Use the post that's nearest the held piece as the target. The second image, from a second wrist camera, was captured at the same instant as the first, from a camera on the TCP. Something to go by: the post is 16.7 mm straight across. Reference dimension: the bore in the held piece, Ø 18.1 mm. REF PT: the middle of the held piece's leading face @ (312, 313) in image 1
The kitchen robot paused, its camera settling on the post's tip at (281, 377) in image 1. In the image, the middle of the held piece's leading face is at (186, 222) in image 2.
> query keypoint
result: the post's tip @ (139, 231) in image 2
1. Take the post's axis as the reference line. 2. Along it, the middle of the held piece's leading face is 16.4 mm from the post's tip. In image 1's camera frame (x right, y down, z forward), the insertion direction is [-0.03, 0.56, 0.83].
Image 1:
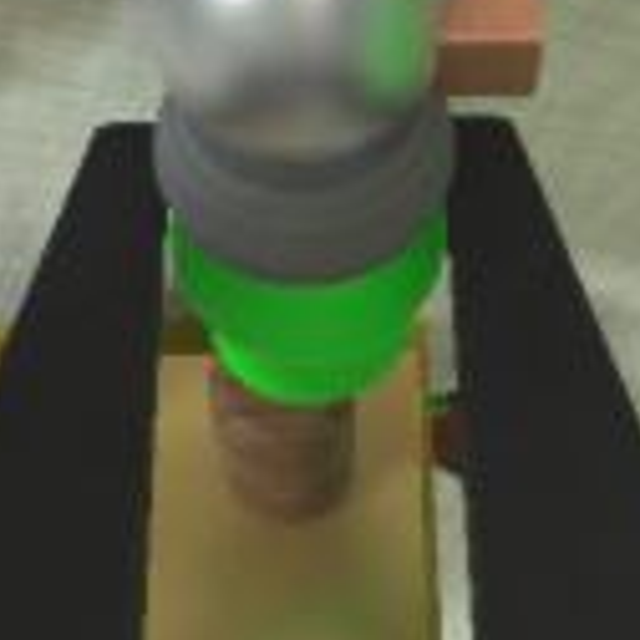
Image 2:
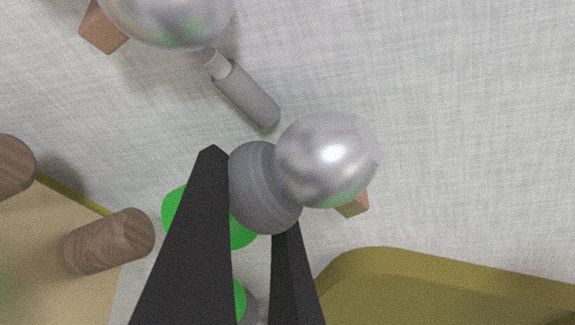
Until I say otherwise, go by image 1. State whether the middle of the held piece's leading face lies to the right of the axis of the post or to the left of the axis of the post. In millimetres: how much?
3.8 mm right

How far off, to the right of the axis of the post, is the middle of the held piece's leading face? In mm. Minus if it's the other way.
3.8

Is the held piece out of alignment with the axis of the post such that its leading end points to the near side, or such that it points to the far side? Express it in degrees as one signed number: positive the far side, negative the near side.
-5

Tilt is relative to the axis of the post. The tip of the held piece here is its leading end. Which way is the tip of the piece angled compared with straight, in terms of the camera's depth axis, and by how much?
Toward the camera, 5°
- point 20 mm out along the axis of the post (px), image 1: (274, 299)
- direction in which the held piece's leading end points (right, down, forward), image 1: [-0.03, 0.63, 0.78]
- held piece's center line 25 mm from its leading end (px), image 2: (250, 193)
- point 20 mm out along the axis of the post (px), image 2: (185, 214)
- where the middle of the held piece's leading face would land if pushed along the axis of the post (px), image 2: (148, 236)
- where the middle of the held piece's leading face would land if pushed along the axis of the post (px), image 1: (315, 376)

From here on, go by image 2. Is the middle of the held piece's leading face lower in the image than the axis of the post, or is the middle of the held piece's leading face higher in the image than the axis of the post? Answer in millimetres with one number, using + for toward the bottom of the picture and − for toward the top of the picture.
2.5

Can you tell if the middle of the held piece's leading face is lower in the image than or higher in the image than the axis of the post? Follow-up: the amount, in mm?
2.5 mm lower

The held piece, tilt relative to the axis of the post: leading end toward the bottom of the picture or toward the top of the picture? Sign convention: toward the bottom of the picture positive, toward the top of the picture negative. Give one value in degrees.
4

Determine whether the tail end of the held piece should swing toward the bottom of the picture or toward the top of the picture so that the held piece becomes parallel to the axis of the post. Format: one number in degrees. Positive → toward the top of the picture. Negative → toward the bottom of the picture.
-4
